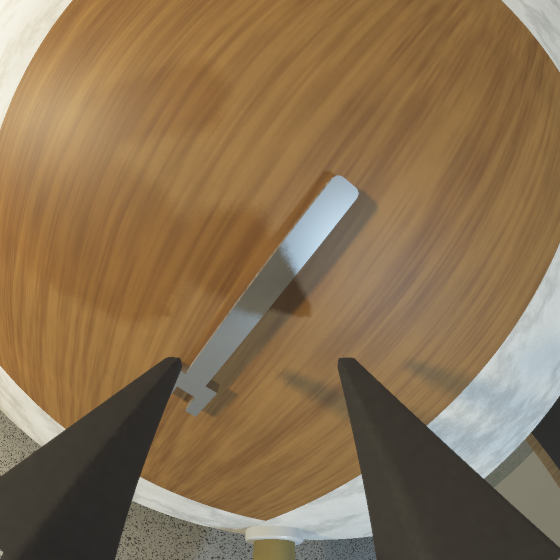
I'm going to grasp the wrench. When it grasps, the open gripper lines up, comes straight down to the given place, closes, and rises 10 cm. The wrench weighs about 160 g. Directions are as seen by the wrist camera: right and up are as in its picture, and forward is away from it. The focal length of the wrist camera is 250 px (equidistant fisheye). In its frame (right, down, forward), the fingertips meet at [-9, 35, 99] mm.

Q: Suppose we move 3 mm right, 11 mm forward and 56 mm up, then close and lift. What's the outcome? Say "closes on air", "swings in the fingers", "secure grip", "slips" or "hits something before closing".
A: swings in the fingers
